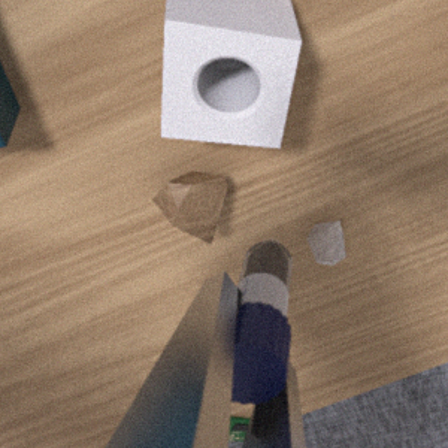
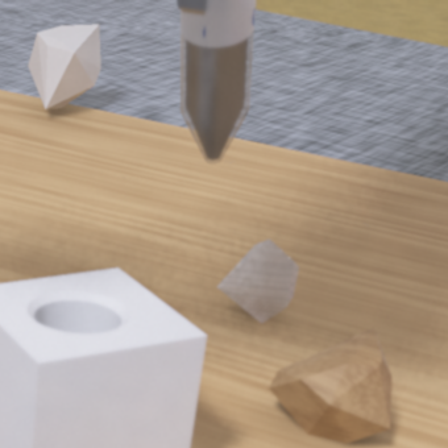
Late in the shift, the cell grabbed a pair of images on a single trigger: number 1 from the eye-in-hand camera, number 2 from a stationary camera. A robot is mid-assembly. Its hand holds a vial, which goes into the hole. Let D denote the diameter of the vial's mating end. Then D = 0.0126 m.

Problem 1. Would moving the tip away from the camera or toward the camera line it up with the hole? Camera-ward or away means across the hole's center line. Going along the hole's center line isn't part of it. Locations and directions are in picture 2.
Toward
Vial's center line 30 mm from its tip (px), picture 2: (217, 12)
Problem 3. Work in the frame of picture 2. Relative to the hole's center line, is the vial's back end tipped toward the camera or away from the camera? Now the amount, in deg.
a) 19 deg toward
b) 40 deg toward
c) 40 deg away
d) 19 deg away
a
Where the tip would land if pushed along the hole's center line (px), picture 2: (198, 260)
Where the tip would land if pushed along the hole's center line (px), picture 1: (266, 194)
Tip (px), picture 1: (272, 242)
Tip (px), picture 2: (213, 159)
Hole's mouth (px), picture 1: (229, 89)
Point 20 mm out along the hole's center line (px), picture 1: (233, 134)
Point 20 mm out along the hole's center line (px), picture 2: (87, 204)
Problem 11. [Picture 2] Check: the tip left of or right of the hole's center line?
Right
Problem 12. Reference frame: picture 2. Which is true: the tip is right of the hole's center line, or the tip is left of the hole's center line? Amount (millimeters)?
Right, 21.5 mm
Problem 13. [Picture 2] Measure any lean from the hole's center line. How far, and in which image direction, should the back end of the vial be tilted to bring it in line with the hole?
6° to the right
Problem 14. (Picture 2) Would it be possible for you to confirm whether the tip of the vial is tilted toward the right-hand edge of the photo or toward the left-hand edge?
It is tilted toward the right-hand edge.
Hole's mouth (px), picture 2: (78, 311)
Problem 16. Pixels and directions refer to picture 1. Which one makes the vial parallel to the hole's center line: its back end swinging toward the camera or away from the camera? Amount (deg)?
Away, 18 deg
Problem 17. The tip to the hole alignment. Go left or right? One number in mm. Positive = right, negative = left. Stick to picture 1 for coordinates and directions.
-6.8
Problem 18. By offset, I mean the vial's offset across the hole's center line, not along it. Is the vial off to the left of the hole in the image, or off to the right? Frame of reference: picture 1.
It's off to the right.
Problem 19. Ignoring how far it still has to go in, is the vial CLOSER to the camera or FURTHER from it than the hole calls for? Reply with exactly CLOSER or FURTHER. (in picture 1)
FURTHER
